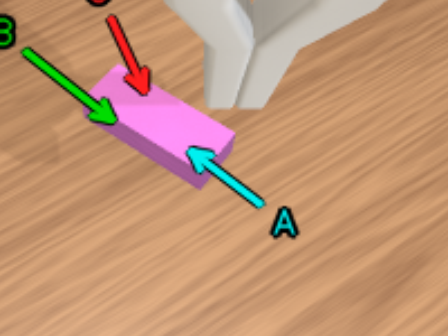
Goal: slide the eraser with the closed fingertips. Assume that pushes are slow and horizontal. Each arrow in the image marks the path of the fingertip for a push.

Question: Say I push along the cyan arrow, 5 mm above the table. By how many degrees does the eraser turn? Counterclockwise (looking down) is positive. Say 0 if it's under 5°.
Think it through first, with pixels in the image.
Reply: The push goes from (260, 203) to (191, 151).
In the image, it goes mostly left.
The center of mass is at (157, 124).
The push's line passes through the center of mass.
Pushing left, through the center of mass, slides it with almost no turn.
Answer: 0
